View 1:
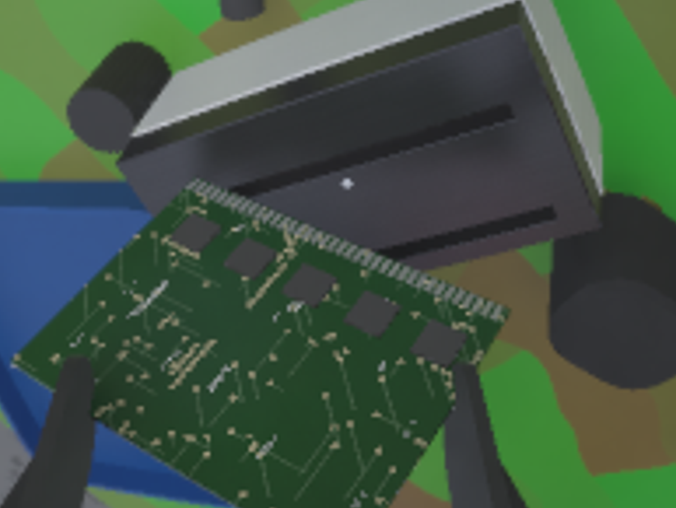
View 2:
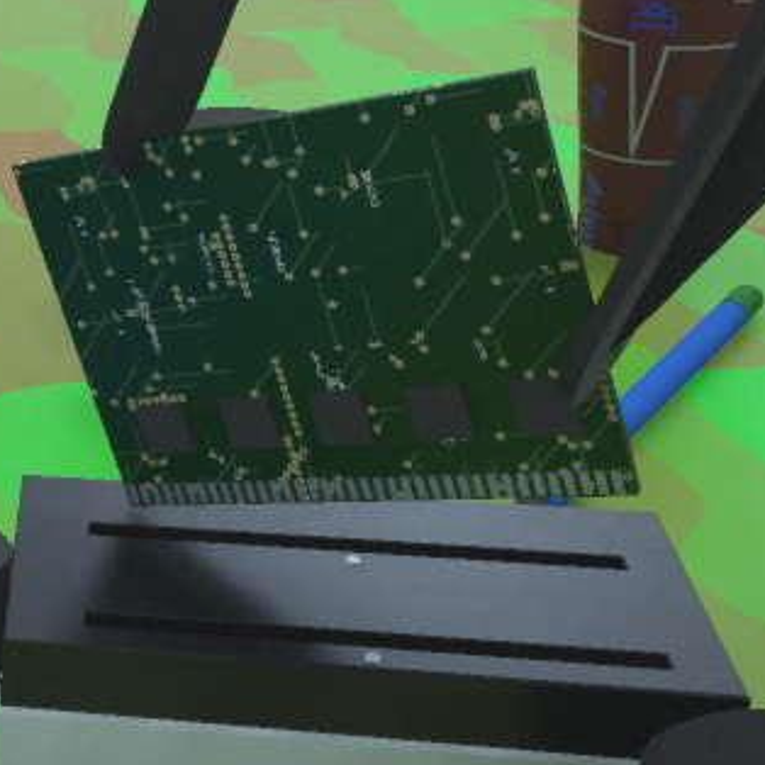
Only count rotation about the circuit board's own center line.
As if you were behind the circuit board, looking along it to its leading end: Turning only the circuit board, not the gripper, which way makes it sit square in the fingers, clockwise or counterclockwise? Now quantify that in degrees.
Clockwise, 7°
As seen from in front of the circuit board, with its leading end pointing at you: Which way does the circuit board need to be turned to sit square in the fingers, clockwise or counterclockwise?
Counterclockwise
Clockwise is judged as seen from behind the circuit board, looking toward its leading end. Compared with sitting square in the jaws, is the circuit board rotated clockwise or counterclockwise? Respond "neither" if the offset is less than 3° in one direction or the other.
Counterclockwise
